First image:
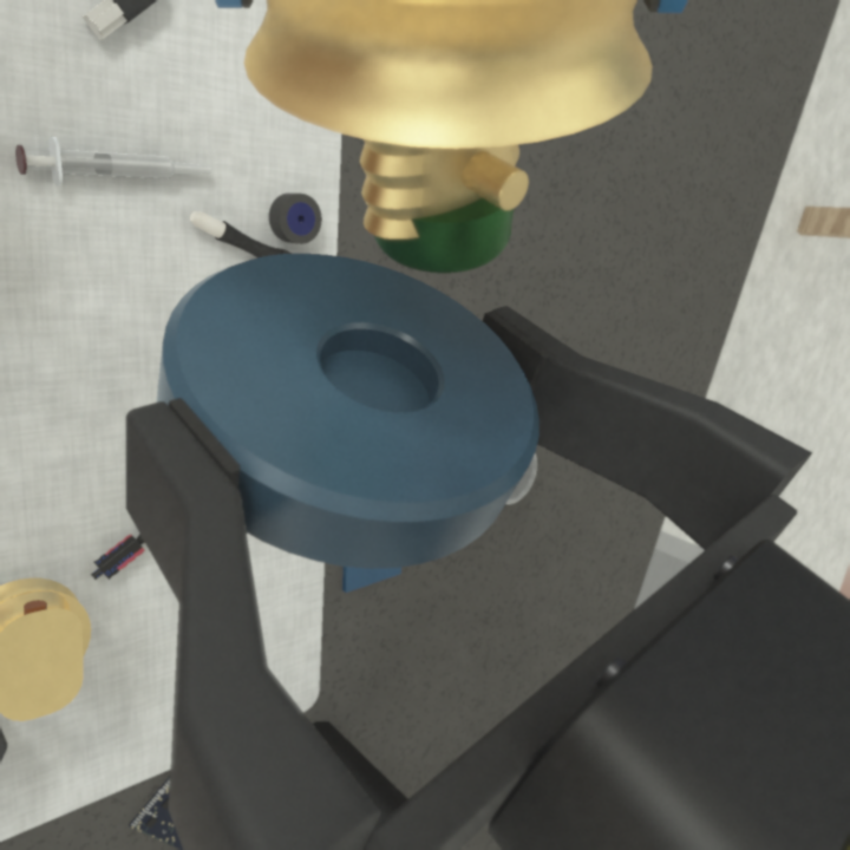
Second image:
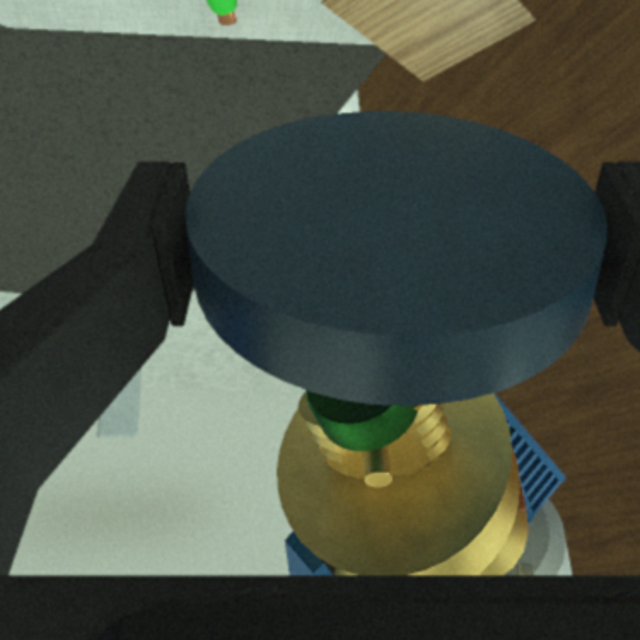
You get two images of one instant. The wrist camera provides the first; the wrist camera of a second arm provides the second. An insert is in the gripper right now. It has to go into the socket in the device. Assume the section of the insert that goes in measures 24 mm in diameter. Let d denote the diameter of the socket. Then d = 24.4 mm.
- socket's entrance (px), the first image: (382, 365)
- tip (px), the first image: (441, 234)
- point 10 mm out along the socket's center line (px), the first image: (396, 325)
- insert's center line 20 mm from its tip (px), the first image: (445, 122)
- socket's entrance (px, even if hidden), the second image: (380, 272)
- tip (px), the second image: (356, 376)
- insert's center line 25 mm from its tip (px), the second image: (384, 437)
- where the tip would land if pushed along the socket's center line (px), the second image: (358, 269)
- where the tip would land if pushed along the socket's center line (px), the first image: (394, 357)

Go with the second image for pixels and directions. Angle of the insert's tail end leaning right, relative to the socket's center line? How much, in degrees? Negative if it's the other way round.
16

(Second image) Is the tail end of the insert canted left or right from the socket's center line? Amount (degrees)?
16 deg right

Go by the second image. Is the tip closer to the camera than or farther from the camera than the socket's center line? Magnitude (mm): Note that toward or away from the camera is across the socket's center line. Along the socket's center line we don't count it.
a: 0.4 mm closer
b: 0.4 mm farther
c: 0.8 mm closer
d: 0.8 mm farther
d

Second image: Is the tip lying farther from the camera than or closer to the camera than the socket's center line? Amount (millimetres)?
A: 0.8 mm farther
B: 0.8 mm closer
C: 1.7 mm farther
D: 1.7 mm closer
A

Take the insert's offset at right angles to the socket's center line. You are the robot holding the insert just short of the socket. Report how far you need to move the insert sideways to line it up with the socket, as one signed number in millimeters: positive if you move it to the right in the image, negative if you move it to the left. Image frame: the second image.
+4.2 mm

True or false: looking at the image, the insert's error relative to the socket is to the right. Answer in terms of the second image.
False

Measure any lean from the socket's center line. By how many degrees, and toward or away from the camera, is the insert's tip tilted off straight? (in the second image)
10 degrees, toward the camera.

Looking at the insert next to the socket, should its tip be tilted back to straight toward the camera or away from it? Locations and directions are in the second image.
Its tip should be tilted back away from the camera.
